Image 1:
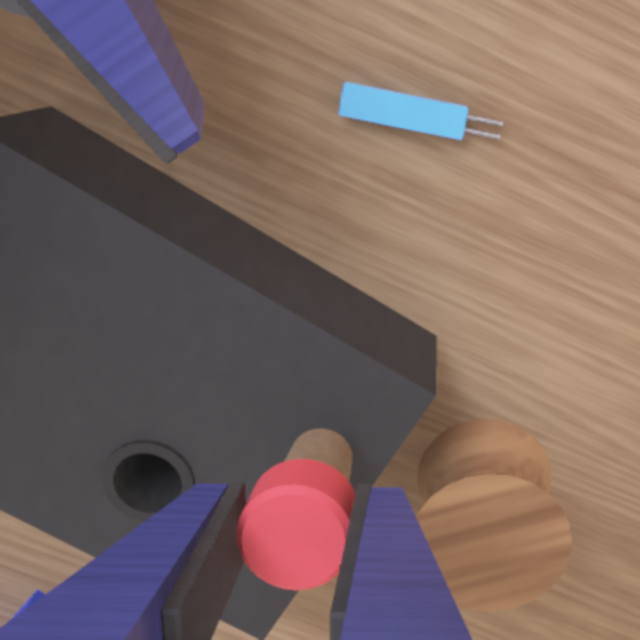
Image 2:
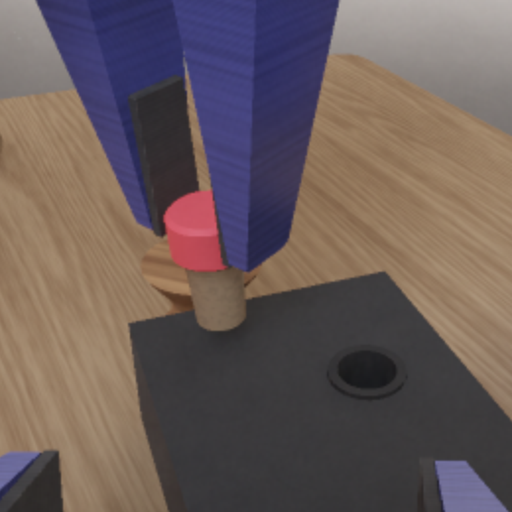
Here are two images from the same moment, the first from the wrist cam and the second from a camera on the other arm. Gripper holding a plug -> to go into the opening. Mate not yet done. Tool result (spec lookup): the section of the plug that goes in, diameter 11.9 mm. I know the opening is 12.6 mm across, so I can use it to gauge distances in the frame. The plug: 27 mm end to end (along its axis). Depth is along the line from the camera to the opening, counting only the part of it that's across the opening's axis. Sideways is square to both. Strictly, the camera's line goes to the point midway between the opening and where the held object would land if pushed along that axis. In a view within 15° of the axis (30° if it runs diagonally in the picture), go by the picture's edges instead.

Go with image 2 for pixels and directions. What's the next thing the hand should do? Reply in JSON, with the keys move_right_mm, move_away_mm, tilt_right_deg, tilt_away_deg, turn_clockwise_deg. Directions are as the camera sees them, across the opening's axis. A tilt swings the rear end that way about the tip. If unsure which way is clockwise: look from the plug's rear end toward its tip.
{"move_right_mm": 31.1, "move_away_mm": -13.8, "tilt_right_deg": 3, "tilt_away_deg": 4, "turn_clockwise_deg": 0}
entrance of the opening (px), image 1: x=147, y=483
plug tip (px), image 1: x=321, y=457
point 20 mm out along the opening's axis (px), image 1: x=103, y=552
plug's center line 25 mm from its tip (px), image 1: x=296, y=533
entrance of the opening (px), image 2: x=367, y=369
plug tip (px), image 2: x=221, y=314
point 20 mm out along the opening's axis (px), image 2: x=371, y=290
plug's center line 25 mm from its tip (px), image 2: x=207, y=218
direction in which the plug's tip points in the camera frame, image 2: [0.00, 0.81, 0.58]
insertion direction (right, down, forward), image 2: [-0.05, 0.85, 0.52]
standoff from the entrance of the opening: 4.6 mm
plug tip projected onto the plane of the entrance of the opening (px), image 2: x=222, y=331
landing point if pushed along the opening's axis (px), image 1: x=325, y=444

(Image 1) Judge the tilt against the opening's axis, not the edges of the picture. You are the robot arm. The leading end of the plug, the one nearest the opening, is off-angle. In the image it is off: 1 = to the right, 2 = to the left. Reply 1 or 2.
1

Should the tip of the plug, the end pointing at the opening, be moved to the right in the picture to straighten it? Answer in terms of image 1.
No

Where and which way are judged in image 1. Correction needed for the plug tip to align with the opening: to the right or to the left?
left

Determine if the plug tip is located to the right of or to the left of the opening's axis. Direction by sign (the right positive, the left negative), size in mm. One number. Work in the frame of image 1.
26.0
